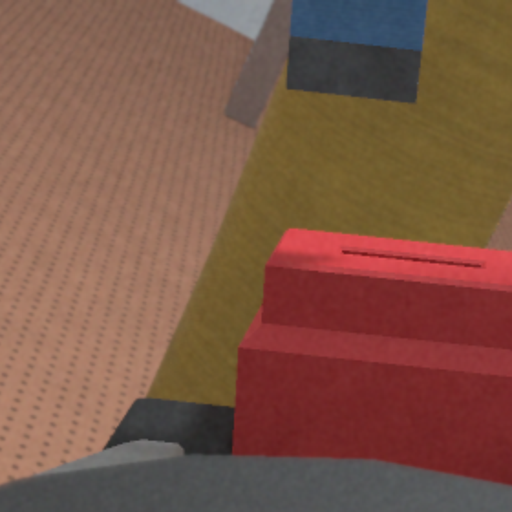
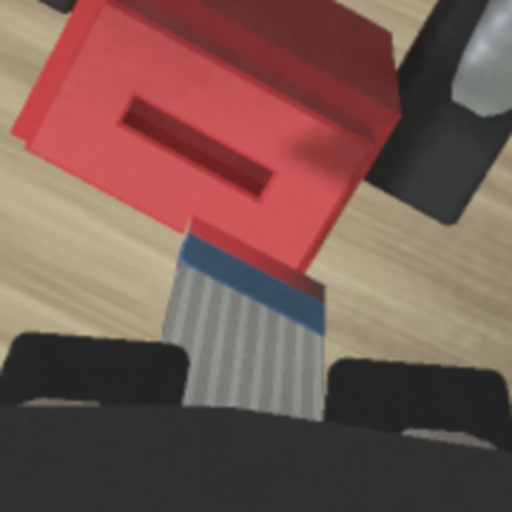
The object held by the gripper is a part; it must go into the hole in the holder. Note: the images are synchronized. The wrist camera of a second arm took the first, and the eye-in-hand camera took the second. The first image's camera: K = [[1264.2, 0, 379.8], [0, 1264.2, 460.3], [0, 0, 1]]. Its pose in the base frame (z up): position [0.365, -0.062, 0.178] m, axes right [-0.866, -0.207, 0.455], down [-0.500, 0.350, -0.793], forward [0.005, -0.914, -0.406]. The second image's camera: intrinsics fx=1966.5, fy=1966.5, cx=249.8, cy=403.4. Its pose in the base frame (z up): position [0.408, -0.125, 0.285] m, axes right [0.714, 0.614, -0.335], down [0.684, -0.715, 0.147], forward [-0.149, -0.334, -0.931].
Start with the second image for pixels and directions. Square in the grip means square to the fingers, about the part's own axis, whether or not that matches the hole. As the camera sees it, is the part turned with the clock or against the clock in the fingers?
with
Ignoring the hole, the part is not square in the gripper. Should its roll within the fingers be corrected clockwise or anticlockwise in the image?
Anticlockwise
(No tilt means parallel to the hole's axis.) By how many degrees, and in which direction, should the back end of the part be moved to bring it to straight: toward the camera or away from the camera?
2°, away from the camera
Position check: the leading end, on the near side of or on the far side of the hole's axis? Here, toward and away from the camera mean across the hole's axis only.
Far side
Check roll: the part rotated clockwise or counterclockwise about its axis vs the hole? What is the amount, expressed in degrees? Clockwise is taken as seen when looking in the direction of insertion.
1° counterclockwise
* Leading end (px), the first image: (351, 95)
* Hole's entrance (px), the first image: (411, 256)
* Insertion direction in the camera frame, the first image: [-0.09, 0.92, 0.37]
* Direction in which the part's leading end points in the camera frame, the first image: [-0.10, 0.91, 0.40]
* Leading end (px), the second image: (256, 256)
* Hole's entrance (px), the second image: (198, 148)
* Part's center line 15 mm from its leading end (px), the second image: (247, 330)
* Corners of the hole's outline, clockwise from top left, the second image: (135, 97), (274, 173), (259, 199), (120, 123)
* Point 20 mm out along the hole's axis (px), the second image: (177, 235)
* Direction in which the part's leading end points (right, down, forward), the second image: [0.04, -0.37, 0.93]
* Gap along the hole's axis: 12 mm
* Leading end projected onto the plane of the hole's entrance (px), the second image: (262, 203)
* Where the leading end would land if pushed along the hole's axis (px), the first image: (338, 245)
